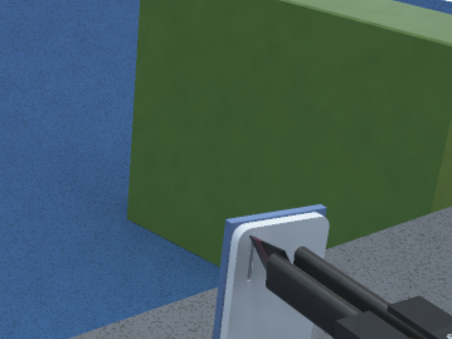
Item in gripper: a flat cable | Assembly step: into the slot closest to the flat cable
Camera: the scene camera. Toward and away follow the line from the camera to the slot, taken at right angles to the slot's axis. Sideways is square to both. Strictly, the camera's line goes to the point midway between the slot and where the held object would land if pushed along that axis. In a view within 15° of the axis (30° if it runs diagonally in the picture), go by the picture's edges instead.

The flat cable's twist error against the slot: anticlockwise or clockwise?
The twist error is anticlockwise.
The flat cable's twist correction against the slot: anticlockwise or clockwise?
The twist correction is clockwise.
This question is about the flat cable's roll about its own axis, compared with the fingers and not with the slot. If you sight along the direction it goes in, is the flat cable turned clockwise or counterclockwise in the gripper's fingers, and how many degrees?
Counterclockwise, 25.6 degrees
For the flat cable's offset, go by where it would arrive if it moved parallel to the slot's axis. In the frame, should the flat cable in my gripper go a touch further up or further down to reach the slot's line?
down
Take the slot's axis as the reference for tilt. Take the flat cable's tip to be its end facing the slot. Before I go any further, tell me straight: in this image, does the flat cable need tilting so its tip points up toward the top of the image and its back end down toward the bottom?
Yes
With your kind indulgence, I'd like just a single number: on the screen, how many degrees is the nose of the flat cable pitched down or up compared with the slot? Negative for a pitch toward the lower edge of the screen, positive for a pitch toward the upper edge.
-7.1°
